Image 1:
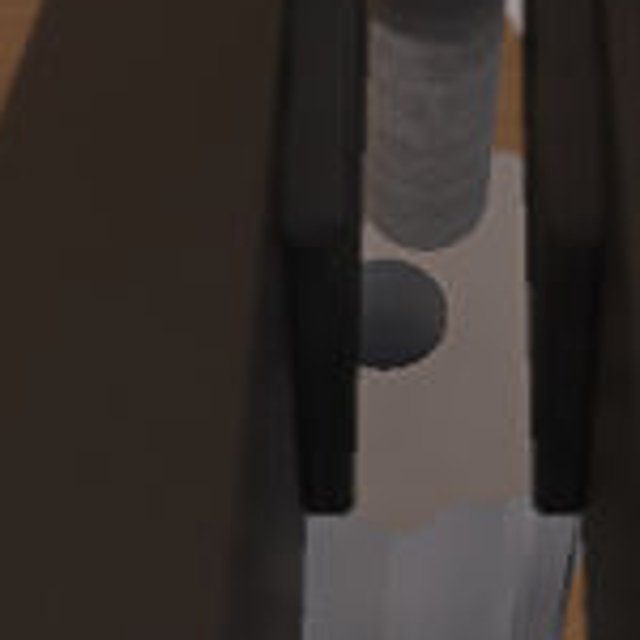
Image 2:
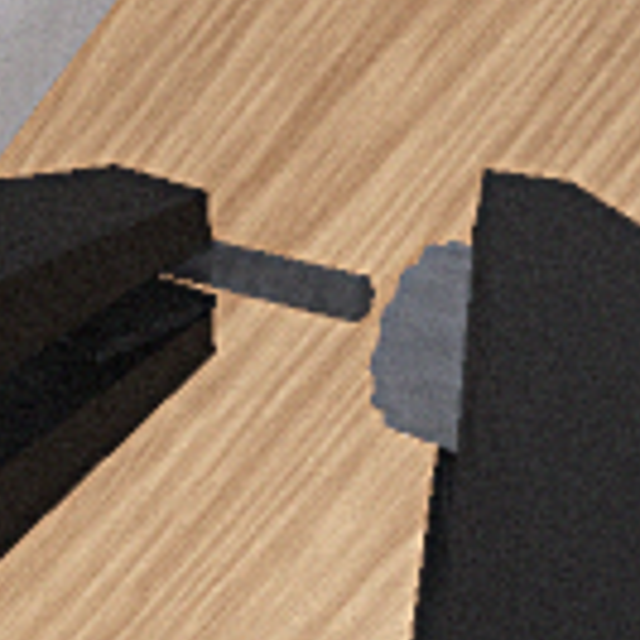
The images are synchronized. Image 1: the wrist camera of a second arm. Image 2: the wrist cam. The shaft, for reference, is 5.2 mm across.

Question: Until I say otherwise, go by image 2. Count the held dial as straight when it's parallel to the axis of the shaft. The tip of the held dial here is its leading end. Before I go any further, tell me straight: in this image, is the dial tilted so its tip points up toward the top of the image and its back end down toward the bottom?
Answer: Yes

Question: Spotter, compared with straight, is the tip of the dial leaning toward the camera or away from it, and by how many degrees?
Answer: Away from the camera, 6°

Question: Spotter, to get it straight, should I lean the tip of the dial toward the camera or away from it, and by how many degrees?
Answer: Toward the camera, 6°

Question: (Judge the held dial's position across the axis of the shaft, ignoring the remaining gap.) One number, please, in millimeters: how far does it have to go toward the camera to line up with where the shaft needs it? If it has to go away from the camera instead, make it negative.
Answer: -1 mm

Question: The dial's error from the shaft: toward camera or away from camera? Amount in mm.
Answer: Toward camera, 1 mm.

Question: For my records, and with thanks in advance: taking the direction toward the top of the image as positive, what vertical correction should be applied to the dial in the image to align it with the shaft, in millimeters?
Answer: +2 mm
